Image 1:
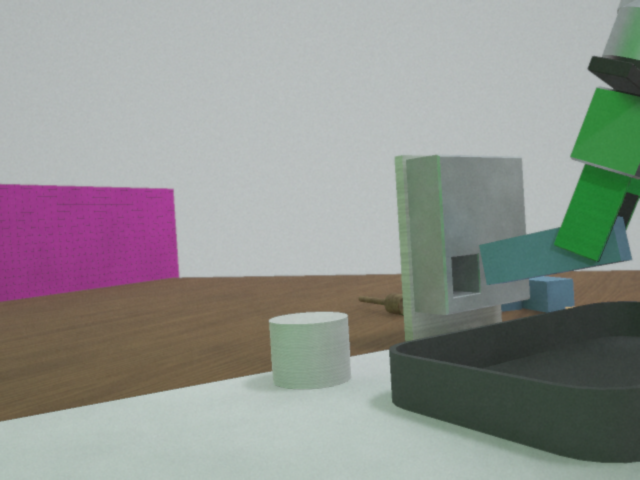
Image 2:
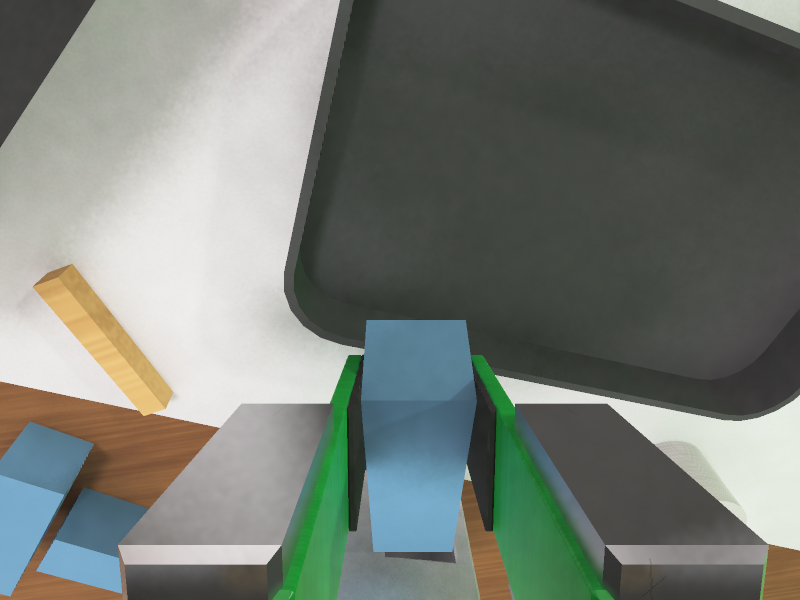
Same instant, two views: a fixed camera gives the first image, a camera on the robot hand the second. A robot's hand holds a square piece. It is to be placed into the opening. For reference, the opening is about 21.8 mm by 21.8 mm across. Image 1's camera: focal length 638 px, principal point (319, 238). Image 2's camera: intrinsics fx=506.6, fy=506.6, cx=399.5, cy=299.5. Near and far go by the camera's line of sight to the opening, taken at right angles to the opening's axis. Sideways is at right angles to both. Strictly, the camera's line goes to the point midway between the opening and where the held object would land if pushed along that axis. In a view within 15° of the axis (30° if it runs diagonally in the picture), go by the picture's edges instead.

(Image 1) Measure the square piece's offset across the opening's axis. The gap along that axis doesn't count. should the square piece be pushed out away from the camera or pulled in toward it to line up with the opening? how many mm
pulled in toward the camera, 5.2 mm
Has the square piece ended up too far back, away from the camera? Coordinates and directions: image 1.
Yes
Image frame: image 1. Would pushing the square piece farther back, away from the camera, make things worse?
Yes
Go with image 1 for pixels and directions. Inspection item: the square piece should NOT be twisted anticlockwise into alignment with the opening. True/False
False
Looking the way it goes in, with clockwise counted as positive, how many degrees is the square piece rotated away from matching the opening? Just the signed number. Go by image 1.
+2
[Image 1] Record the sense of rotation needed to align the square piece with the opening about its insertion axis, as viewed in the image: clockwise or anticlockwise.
anticlockwise
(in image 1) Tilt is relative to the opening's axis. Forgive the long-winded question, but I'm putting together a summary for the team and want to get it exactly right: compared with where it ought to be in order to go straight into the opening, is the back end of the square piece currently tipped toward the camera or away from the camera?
Away
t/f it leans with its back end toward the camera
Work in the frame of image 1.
false
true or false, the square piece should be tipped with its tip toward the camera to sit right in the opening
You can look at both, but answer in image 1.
false
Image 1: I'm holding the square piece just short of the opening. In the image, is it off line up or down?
up
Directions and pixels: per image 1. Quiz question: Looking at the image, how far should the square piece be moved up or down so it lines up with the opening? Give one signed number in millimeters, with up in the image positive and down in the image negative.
-6.0 mm
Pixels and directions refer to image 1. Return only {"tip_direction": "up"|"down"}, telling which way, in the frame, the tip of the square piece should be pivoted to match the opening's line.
{"tip_direction": "up"}
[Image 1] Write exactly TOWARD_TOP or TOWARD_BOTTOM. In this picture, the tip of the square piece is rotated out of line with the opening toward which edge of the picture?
TOWARD_BOTTOM
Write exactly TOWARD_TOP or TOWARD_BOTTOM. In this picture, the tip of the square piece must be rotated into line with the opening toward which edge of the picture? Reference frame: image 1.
TOWARD_TOP
